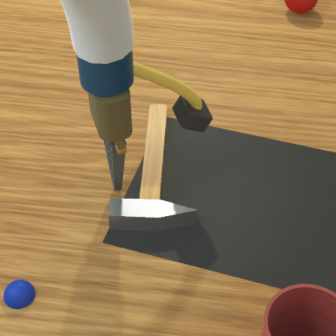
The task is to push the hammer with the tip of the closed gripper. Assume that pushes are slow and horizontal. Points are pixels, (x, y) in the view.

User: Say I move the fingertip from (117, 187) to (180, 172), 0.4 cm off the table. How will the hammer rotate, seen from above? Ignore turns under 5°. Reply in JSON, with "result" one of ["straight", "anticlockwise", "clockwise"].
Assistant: {"result": "clockwise"}

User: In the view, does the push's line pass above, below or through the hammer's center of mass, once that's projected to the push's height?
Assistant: Above it
